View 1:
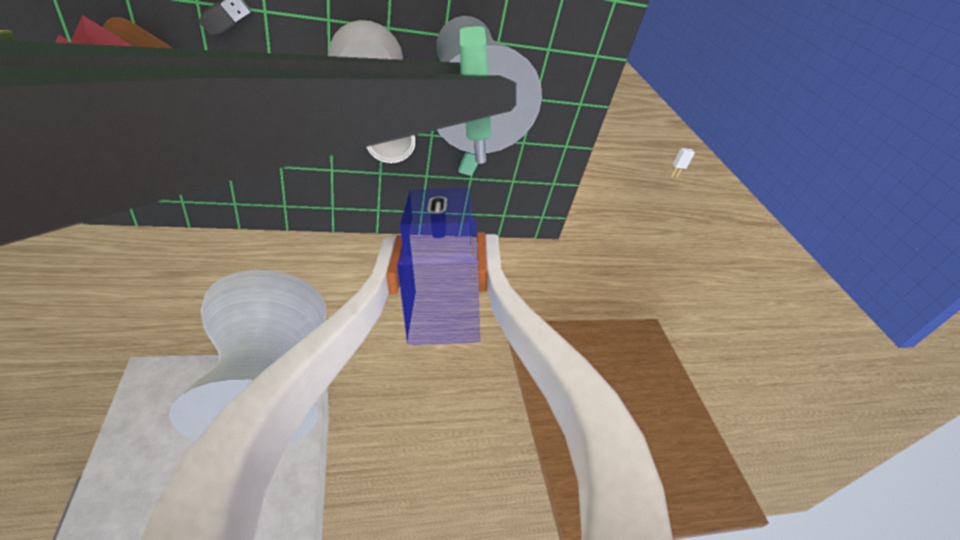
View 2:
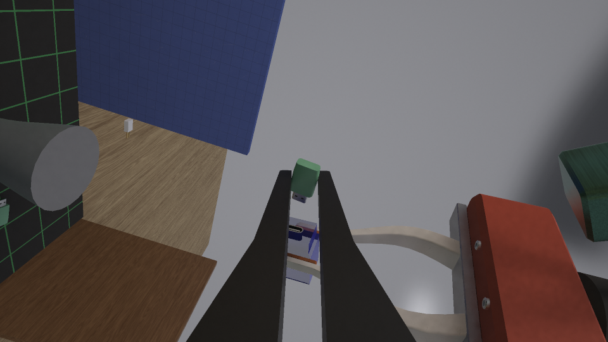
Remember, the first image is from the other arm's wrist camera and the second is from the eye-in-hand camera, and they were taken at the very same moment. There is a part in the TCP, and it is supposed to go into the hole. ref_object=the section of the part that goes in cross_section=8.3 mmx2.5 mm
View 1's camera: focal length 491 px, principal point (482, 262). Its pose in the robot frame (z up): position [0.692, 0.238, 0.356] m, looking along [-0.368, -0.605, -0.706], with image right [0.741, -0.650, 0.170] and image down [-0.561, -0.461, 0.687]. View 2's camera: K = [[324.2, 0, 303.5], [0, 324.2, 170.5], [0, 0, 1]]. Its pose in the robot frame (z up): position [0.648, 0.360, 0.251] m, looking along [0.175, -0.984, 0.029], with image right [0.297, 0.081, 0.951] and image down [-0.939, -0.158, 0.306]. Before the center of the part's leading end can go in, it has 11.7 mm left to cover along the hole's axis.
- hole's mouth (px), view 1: (437, 204)
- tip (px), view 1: (480, 155)
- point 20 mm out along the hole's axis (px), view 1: (431, 121)
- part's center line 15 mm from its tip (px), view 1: (476, 92)
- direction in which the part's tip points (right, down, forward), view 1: [0.06, 0.75, 0.66]
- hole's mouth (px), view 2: (294, 228)
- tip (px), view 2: (298, 199)
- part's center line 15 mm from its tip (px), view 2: (304, 180)
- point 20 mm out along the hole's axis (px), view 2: (293, 201)
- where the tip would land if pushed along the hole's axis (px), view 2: (298, 215)
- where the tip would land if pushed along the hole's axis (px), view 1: (481, 201)
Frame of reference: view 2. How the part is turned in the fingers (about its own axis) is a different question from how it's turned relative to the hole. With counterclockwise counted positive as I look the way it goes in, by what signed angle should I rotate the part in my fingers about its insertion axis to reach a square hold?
18°
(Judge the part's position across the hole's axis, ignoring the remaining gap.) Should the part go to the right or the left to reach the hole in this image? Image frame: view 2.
The left
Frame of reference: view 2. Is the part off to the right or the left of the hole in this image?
The right
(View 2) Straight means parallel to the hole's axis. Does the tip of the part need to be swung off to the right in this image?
Yes.
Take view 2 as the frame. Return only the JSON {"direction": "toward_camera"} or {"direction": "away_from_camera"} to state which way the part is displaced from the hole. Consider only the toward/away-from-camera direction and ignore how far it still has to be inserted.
{"direction": "away_from_camera"}
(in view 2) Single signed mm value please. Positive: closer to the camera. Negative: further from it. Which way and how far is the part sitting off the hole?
-10.5
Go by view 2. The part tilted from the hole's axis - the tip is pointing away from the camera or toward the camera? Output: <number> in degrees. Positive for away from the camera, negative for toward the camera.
6
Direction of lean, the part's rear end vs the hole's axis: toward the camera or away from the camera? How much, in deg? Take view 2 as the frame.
toward, 6 degrees
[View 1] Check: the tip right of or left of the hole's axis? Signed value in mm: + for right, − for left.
10.8
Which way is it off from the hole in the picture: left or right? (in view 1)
Right
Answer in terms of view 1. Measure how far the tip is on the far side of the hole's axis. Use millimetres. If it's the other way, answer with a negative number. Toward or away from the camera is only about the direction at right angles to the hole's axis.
0.6
